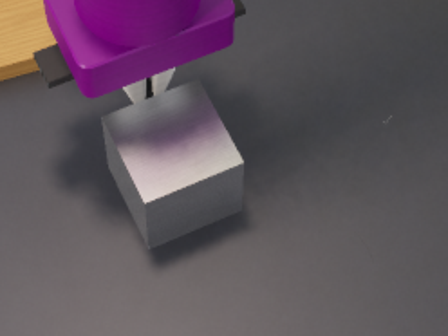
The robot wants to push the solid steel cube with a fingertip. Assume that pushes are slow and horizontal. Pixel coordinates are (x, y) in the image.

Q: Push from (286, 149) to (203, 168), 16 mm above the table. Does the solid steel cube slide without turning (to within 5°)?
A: Yes
